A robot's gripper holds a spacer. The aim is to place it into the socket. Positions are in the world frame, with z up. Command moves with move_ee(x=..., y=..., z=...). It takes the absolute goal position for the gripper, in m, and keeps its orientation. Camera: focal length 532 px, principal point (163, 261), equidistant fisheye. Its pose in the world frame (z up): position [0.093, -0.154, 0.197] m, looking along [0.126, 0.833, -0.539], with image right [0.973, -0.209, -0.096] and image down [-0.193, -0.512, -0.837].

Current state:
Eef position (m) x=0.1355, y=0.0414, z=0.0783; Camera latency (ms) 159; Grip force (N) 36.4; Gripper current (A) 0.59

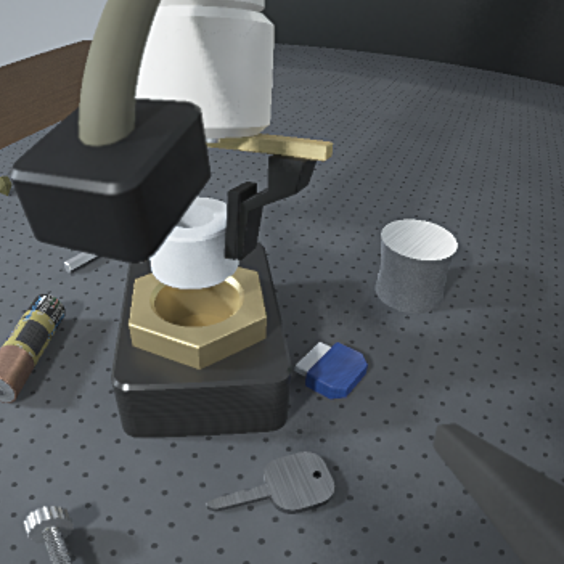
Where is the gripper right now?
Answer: x=0.1355, y=0.0414, z=0.0783
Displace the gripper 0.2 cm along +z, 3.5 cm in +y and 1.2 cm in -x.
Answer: move_ee(x=0.1235, y=0.0764, z=0.0803)
